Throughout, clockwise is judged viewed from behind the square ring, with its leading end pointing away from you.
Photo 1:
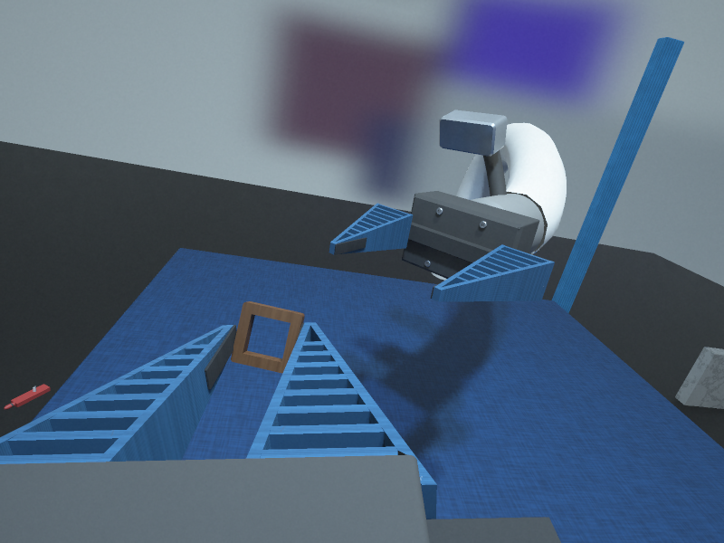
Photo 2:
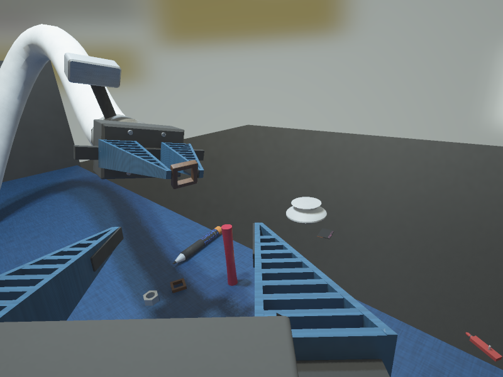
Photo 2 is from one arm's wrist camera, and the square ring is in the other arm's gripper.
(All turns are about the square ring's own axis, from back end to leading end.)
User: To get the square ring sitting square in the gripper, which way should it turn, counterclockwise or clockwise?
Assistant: counterclockwise

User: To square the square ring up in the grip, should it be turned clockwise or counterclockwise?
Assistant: counterclockwise
